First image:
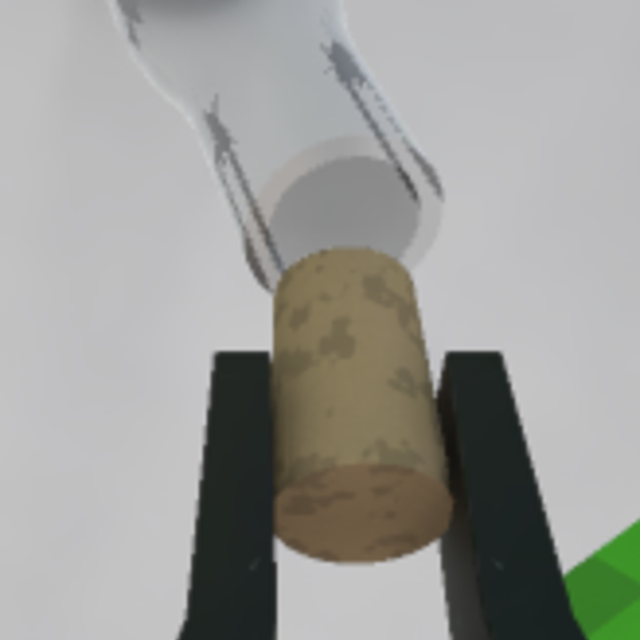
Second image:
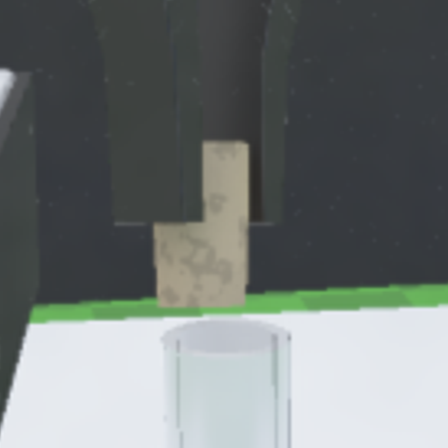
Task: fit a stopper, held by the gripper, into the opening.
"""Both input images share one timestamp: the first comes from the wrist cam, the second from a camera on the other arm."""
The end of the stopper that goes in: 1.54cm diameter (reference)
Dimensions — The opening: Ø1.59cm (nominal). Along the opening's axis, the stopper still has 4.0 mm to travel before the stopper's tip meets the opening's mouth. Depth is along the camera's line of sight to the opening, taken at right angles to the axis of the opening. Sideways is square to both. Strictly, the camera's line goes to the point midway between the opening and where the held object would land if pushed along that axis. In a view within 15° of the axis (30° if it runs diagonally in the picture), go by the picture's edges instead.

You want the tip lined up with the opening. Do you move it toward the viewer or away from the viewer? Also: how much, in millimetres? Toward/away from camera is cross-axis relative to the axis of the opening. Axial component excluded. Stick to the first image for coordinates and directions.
4.9 mm toward
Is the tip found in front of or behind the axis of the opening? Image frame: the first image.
Behind
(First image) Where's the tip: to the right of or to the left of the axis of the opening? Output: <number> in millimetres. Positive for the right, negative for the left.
-3.2
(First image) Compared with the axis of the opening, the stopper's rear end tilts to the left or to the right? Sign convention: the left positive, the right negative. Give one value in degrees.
+15
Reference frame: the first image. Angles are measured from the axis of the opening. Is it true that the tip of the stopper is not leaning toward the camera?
No
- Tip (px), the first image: (344, 297)
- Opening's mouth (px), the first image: (344, 226)
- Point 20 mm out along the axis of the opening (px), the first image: (408, 350)
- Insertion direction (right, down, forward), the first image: [-0.22, -0.65, 0.73]
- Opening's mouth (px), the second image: (226, 337)
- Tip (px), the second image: (201, 306)
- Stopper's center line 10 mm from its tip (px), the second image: (201, 245)
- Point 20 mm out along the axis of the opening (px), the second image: (224, 217)
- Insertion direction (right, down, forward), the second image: [0.02, 0.97, 0.23]
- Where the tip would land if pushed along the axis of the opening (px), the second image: (202, 329)
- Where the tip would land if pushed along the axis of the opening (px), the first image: (333, 274)
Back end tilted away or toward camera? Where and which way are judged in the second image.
away
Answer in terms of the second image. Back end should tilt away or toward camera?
toward
